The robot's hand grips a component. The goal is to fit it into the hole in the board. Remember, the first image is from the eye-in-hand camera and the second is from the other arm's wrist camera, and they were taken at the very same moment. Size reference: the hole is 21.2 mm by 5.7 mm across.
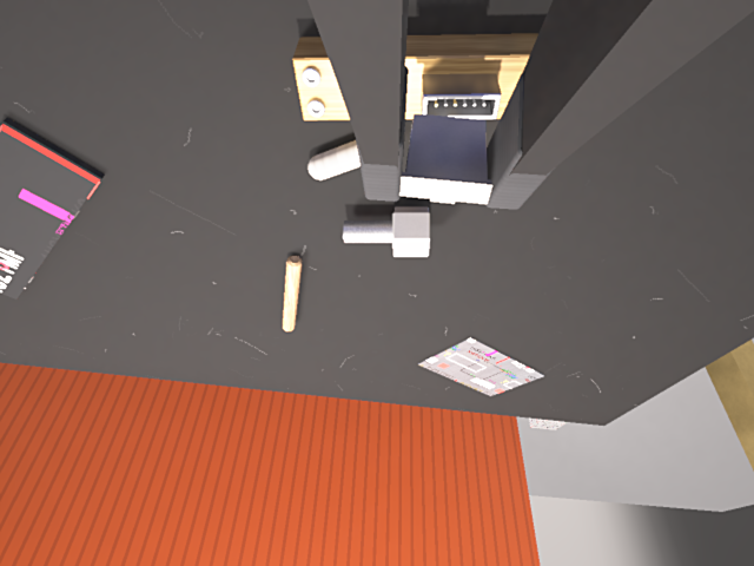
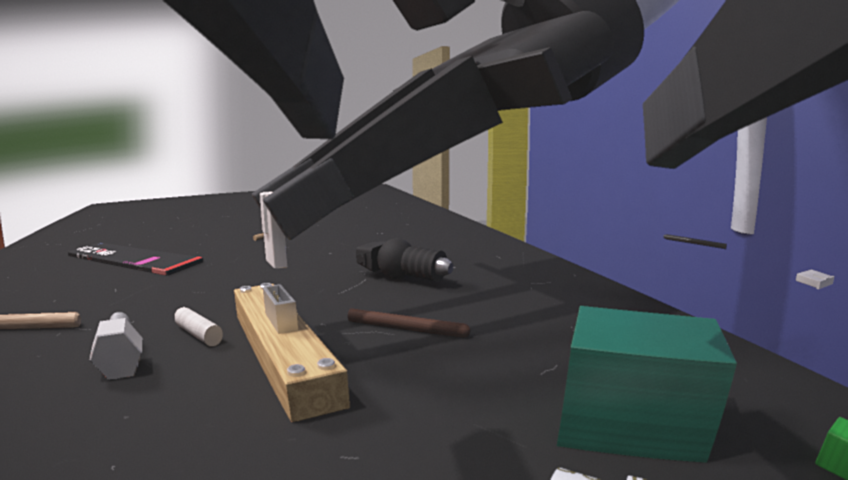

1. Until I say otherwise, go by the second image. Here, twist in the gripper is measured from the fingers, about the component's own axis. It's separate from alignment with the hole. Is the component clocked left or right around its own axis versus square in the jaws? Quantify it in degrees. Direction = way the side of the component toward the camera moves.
0 deg
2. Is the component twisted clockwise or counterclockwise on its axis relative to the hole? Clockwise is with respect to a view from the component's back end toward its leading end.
clockwise
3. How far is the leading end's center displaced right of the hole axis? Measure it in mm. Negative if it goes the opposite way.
+0.4
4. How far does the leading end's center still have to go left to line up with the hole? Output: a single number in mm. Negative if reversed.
+0.4
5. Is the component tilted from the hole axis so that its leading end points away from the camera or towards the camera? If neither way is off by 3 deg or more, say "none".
towards
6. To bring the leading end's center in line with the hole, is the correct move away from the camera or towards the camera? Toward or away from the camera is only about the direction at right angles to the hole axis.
towards
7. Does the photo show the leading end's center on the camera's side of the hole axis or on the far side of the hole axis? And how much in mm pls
far side, 4.8 mm
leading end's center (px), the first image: (448, 124)
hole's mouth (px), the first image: (460, 107)
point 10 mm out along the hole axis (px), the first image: (463, 125)
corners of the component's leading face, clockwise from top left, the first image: (413, 112), (486, 119), (482, 135), (412, 129)
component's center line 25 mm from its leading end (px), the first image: (445, 178)
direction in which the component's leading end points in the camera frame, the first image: [0.13, -0.78, 0.61]
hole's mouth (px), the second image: (278, 293)
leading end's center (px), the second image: (276, 263)
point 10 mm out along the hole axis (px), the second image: (276, 270)
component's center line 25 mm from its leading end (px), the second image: (271, 204)
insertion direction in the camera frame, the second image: [0.00, 0.98, 0.22]
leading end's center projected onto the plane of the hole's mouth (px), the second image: (278, 289)
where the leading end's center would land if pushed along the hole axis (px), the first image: (446, 103)
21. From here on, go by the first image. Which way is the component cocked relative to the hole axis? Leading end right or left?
right
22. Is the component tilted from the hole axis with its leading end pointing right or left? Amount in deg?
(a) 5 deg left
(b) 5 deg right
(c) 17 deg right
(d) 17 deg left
b
